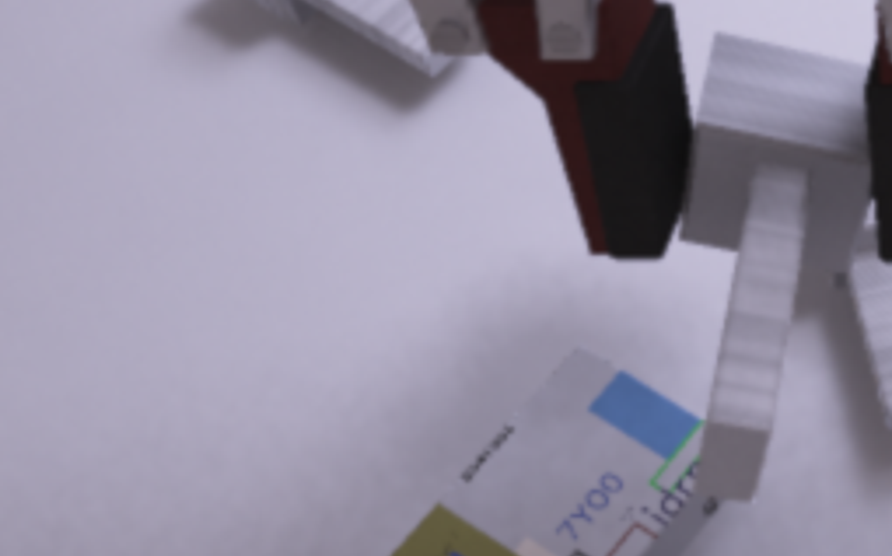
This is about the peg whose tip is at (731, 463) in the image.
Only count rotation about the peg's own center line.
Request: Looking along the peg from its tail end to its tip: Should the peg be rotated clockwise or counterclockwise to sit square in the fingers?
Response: Clockwise
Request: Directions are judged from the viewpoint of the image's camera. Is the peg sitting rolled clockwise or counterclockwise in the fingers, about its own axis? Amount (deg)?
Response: 16° clockwise
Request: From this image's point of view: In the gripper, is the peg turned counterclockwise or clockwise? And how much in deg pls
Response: 16° clockwise
